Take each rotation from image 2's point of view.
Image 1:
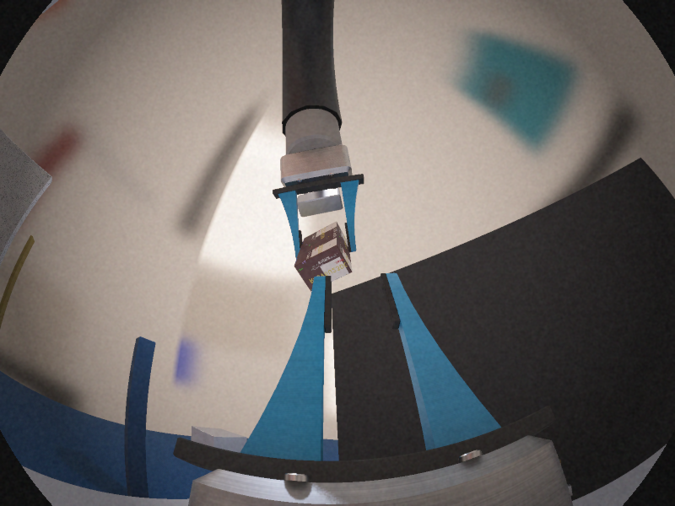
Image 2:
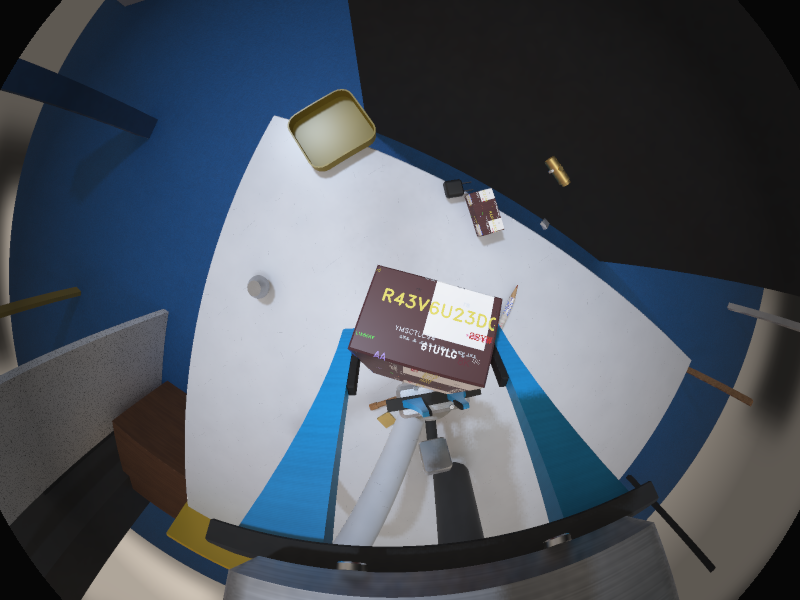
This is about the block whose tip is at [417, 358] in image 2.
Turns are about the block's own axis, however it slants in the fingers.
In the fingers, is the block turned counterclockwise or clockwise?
Clockwise
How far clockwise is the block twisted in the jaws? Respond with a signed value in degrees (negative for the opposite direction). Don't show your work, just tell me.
18.7
